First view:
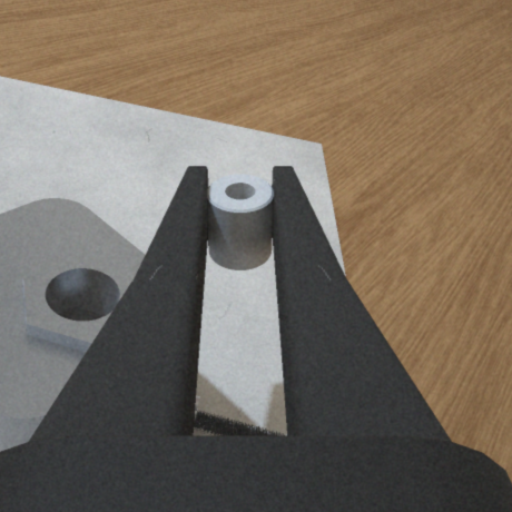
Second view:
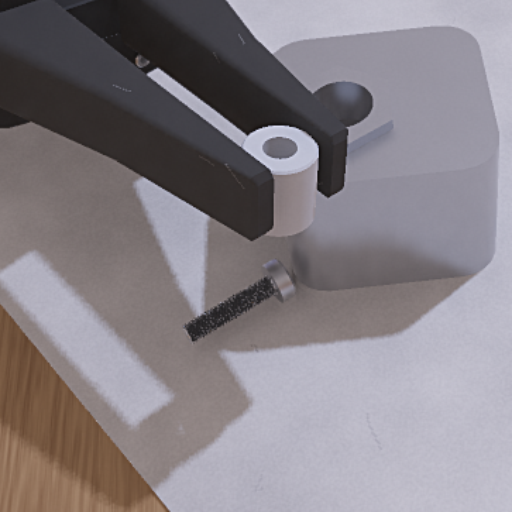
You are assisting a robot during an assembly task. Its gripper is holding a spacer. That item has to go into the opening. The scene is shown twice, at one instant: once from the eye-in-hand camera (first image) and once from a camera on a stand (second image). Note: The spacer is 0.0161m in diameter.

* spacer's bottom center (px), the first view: [240, 249]
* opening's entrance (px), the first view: [83, 293]
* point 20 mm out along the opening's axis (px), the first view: [91, 224]
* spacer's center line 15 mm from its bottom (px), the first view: [240, 200]
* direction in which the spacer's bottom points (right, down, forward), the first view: [0.00, 0.86, 0.51]
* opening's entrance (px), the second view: [340, 104]
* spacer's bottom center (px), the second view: [278, 211]
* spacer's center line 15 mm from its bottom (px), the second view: [279, 158]
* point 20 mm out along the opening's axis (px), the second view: [331, 43]
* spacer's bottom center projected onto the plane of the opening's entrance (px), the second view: [282, 226]
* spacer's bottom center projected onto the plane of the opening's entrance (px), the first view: [235, 265]

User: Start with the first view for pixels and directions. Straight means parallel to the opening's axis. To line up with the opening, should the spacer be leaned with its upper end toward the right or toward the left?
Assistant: Its upper end should be leaned toward the right.

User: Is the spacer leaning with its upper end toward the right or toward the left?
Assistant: Its upper end is leaning toward the left.

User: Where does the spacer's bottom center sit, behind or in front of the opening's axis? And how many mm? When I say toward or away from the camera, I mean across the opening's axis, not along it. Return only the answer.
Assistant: behind, 19.5 mm

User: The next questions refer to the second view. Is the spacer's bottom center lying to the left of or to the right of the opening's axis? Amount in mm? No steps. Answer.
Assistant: left, 18.6 mm

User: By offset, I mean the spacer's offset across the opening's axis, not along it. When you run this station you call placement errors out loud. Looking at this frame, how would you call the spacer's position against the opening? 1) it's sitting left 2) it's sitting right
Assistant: 1
